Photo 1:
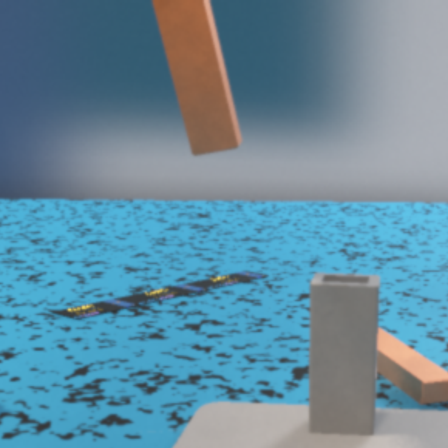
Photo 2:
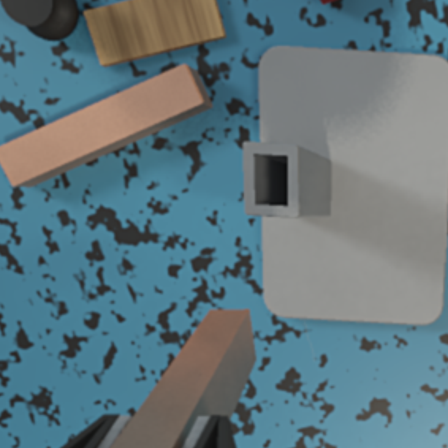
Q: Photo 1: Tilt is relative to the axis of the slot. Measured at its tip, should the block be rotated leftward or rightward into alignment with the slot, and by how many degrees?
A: Leftward, 13°
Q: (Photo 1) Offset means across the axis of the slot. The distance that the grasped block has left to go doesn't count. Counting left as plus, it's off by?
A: 41.9 mm
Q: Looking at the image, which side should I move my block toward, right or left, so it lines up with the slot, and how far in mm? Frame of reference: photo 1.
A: Right, 41.9 mm
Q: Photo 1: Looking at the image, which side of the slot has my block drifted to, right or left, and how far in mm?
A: Left, 41.9 mm
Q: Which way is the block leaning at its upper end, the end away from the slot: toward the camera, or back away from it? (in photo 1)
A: Toward the camera
